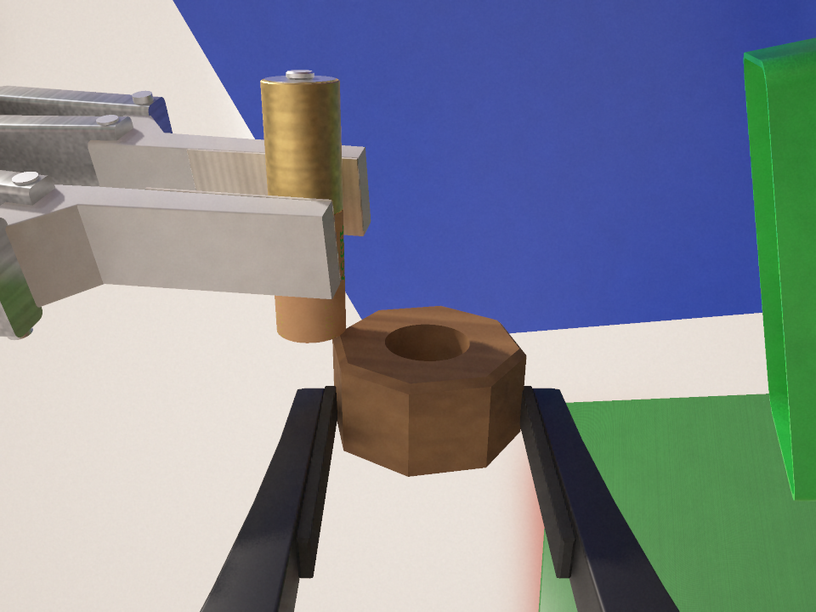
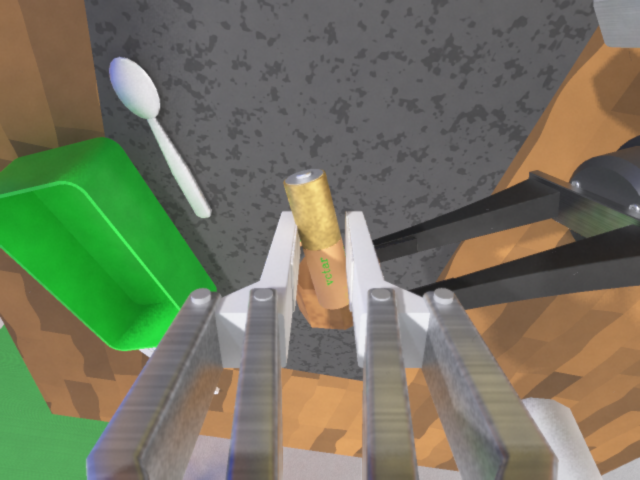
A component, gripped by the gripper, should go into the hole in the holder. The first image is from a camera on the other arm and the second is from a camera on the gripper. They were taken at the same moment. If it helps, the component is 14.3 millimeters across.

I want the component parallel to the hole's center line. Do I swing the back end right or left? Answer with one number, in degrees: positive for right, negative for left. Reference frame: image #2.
0

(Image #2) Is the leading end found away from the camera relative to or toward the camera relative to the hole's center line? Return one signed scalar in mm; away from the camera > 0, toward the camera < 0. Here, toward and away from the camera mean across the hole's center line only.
-24

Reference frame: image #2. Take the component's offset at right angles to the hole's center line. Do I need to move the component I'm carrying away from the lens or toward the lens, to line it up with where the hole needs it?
I need to move it away from the lens.

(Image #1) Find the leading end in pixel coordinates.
[311, 329]

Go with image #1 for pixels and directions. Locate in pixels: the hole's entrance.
[427, 341]

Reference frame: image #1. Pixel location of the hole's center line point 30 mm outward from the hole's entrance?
[430, 196]

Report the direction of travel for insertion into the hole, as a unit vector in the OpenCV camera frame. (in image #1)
[-0.01, 0.92, 0.39]

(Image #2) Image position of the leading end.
[336, 298]

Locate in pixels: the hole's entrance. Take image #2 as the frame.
[334, 265]

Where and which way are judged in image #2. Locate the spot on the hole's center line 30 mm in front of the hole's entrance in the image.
[318, 203]

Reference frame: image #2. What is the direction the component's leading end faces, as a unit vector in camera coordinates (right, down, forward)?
[0.23, 0.86, 0.45]

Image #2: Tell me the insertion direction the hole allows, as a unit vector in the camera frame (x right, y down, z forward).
[0.23, 0.86, 0.45]

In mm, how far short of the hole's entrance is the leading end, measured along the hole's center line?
0 mm

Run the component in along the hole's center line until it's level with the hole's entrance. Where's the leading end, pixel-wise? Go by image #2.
[337, 298]

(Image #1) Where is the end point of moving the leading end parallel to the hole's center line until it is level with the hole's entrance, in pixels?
[311, 331]

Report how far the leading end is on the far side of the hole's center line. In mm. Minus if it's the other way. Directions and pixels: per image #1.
6
